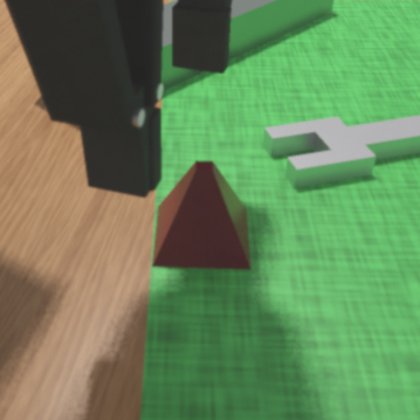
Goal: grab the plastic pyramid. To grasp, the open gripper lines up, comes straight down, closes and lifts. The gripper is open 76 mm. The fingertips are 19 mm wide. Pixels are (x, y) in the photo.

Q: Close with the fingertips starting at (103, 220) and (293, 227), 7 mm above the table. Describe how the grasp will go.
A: It's held firmly, and lifts cleanly.
